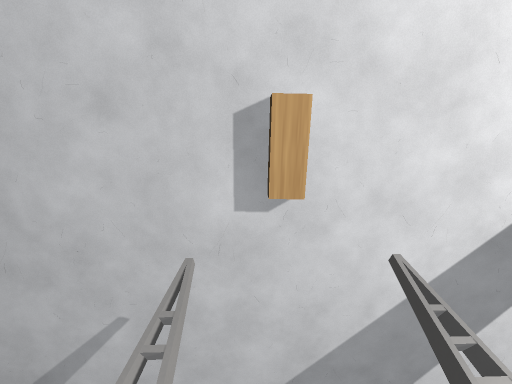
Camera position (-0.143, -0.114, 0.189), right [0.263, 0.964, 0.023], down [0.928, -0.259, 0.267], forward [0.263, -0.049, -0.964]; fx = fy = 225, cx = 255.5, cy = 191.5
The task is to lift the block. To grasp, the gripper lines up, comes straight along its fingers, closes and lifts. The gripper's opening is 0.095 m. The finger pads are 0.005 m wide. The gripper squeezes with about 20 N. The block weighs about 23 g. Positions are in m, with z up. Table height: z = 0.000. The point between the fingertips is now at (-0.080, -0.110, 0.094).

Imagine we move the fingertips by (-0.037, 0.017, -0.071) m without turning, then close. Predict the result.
The fingers miss it, and close on air.

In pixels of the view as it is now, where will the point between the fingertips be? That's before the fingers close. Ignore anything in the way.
(286, 158)
